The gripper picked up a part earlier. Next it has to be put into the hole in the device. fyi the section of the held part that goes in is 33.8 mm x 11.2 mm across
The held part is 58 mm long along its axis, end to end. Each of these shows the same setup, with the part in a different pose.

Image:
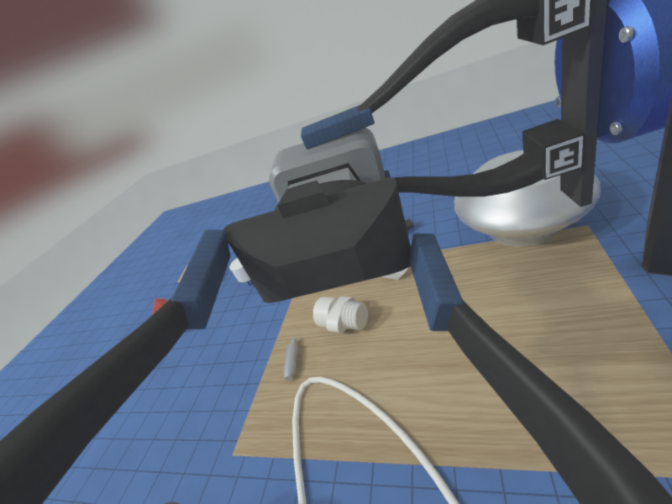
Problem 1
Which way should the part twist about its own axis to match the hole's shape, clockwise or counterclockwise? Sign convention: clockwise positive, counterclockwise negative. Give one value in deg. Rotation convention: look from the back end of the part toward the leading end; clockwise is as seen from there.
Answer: 0.0
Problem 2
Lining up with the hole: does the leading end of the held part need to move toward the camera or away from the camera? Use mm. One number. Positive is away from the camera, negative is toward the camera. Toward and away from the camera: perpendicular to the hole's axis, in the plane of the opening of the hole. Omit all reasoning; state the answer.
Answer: 0

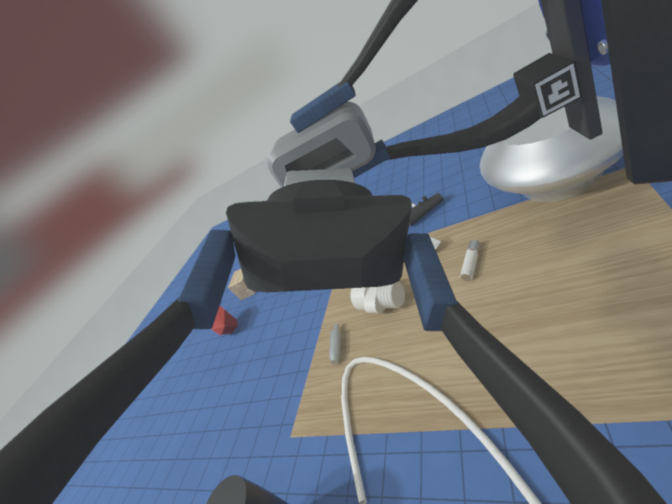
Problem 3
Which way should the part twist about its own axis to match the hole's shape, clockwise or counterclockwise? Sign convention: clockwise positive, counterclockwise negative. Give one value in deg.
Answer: -27.2
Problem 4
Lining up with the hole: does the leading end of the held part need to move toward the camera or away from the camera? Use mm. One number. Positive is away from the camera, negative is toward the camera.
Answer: -1

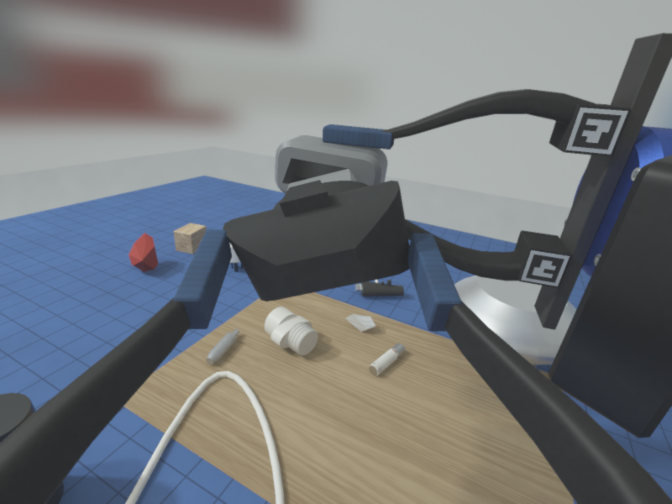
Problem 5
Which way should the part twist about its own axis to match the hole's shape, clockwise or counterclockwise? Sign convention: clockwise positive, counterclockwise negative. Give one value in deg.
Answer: 19.8
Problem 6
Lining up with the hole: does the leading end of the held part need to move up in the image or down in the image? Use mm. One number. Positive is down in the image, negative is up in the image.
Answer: -2

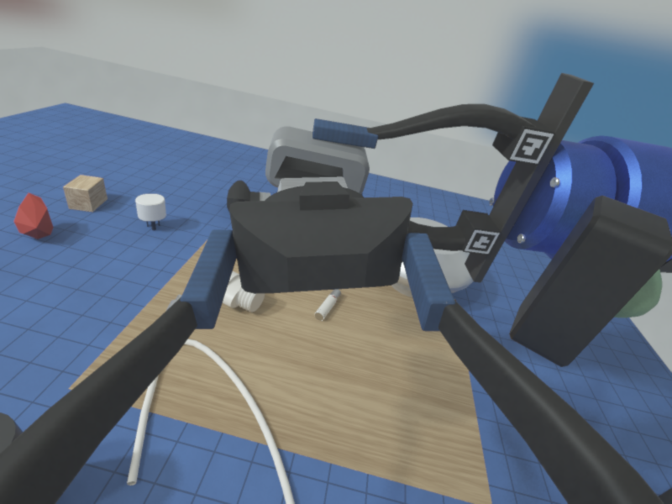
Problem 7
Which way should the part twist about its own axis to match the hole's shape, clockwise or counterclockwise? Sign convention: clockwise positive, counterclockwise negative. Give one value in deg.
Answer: 11.2
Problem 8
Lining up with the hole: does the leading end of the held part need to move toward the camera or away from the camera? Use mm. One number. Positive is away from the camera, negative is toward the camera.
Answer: 3

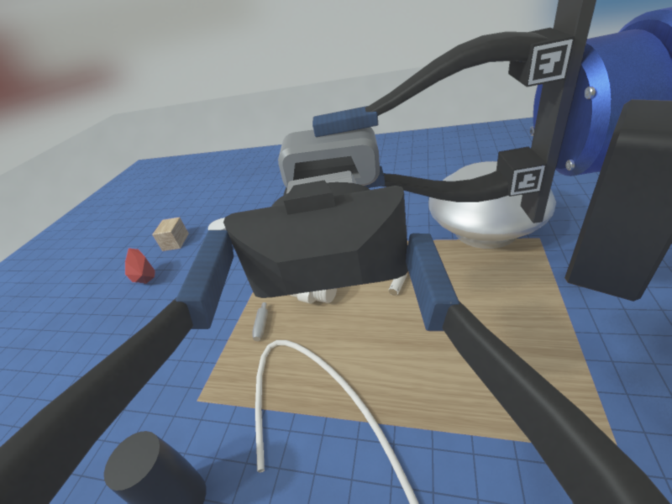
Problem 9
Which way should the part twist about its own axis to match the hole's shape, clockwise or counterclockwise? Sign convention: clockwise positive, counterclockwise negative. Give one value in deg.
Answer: 2.6
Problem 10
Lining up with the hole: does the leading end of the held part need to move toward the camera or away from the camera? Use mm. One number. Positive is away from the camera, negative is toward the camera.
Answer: 6

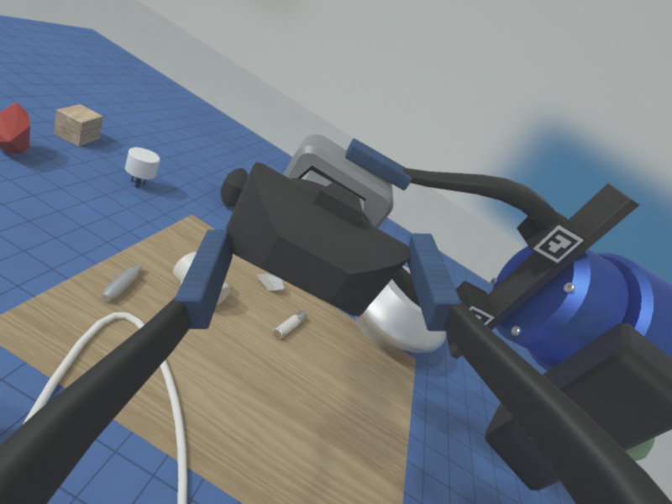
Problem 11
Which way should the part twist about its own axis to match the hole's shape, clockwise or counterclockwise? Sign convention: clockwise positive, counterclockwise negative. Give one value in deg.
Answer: 2.7

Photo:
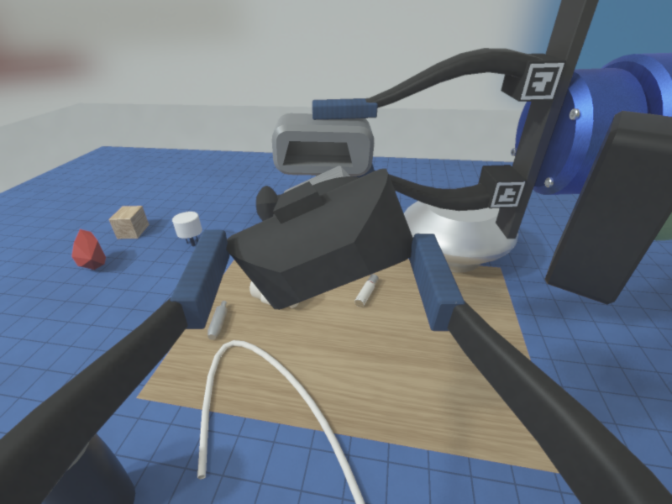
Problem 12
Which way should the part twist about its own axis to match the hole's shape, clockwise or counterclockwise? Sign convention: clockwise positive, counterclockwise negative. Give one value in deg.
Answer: 26.2
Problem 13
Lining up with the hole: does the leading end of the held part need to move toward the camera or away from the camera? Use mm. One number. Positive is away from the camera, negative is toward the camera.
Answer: -4

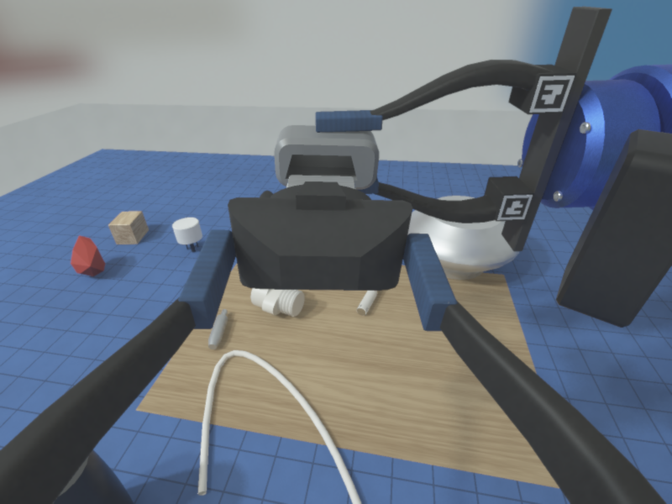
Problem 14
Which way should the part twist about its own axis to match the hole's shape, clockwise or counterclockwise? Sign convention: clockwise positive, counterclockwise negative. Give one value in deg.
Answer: 0.0
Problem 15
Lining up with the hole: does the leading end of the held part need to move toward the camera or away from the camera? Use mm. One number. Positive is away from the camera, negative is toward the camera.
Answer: 0
